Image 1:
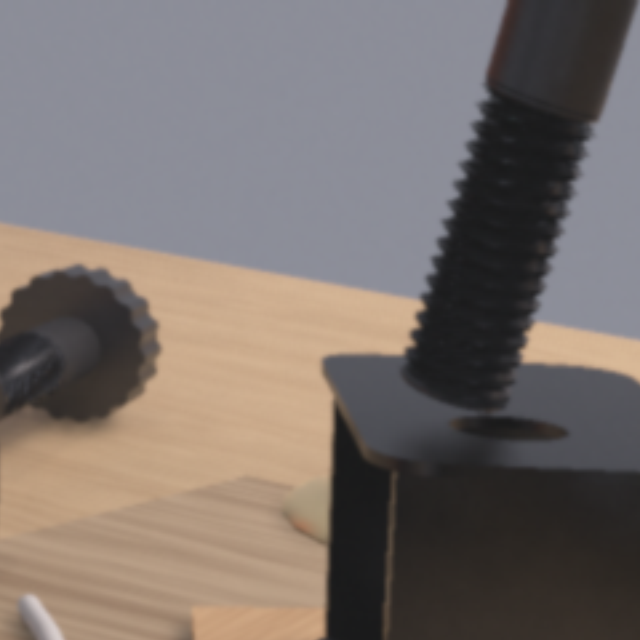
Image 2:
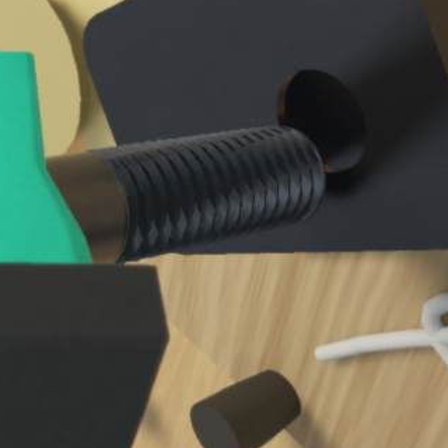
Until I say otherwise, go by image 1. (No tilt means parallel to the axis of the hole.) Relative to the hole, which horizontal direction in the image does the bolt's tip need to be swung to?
Right

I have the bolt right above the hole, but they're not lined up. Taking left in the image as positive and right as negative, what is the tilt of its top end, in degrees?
-13°

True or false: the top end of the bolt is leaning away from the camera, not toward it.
False

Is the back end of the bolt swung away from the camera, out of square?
No

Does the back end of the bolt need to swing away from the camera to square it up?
Yes

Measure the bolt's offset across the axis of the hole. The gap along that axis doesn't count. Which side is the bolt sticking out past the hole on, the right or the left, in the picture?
left

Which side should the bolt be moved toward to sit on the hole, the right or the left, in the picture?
right

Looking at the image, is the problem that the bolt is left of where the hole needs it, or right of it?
It's left of it.

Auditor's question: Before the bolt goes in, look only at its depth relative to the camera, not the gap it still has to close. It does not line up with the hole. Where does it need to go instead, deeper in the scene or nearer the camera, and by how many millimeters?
Nearer the camera, 7.1 mm
